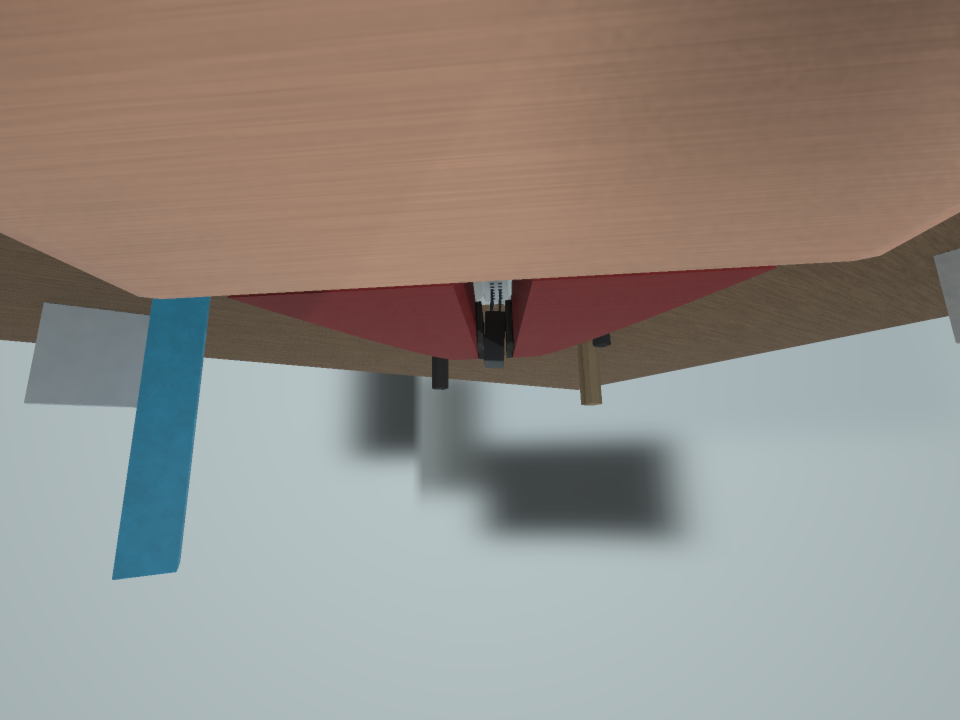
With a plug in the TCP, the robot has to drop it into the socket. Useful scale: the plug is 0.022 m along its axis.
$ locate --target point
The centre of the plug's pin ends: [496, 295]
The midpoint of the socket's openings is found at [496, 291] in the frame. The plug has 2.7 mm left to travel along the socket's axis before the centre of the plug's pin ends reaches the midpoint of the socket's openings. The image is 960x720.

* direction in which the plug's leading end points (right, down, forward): [0.04, -0.99, 0.13]
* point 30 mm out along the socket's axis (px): [499, 381]

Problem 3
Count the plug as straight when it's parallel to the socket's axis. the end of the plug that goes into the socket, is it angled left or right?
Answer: right

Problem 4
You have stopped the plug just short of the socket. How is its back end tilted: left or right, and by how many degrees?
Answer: Left, 3.5°

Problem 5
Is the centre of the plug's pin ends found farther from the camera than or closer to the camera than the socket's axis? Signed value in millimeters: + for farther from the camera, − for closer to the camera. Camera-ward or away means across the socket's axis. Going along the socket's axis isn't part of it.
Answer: -3.2

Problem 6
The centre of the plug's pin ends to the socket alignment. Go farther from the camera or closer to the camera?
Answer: farther

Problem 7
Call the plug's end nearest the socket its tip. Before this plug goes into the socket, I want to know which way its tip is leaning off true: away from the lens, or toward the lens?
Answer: Toward the lens

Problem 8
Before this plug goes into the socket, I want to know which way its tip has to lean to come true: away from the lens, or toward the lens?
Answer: Away from the lens

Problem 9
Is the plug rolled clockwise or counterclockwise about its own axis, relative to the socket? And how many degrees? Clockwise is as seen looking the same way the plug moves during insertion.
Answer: 1.4 degrees clockwise
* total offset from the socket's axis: 3.2 mm
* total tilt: 5.5 degrees
